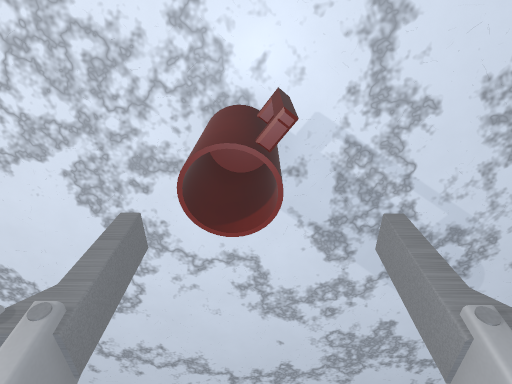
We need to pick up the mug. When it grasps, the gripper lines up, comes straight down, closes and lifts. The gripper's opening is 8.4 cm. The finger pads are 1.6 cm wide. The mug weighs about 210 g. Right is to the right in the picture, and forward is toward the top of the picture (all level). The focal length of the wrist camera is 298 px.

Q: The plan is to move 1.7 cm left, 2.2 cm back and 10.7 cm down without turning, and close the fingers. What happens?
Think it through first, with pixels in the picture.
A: Open fingertips: [178, 167] and [296, 167]
Their height above the table: 7.8 cm
Way in: clear.
The fingers overlap it by 2.6 cm from their tips.
Width at the pads: 6.7 cm
Once gripped, the pads press on it head-on.
Weight: about 210 g
Center of mass: [241, 153], 0.7 cm horizontally from the middle of where it's gripped
The pads can hold that.
Answer: It's held firmly, and lifts cleanly.

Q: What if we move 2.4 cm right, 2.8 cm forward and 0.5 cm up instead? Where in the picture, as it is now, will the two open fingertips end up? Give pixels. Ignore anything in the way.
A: [202, 166] and [484, 167]

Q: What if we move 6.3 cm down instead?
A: [184, 162] and [338, 163]
